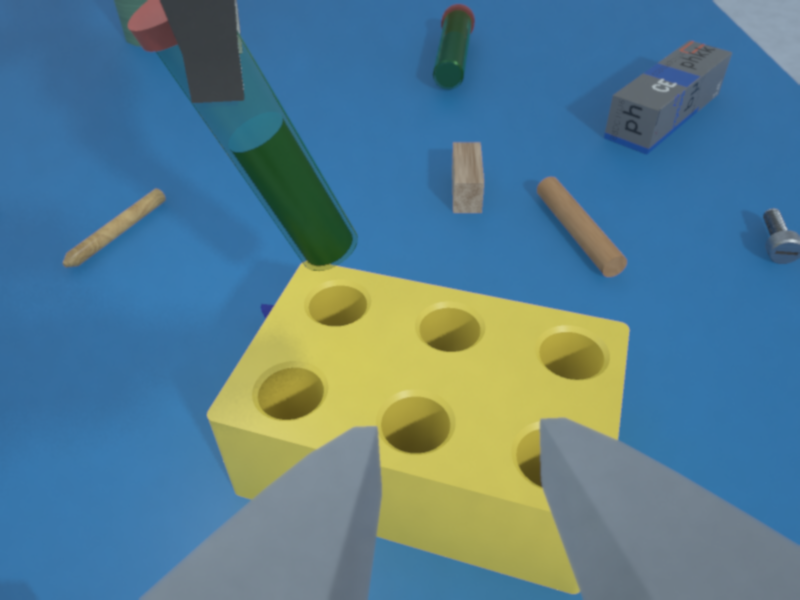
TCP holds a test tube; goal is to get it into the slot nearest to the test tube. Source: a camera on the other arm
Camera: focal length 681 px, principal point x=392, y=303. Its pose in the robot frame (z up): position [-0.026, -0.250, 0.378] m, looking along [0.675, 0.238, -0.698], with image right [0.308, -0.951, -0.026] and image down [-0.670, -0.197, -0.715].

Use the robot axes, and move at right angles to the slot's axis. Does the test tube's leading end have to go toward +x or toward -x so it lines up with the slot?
+x
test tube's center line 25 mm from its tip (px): x=303, y=207
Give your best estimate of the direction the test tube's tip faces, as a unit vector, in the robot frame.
[0.16, -0.32, -0.94]
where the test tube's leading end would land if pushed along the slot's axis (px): x=337, y=307
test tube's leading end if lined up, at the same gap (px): x=330, y=244
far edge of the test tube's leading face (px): x=328, y=232
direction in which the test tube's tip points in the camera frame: [0.37, 0.63, 0.68]
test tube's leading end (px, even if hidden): x=330, y=249
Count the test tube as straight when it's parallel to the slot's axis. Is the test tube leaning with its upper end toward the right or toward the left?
Its upper end is leaning toward the left.
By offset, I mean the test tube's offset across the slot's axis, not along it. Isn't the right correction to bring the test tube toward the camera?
No
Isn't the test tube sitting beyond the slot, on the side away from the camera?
No
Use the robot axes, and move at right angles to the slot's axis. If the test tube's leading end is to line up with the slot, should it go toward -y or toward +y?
+y
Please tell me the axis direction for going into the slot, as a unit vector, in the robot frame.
[0.00, 0.00, -1.00]
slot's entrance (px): x=337, y=302
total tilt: 20.7°
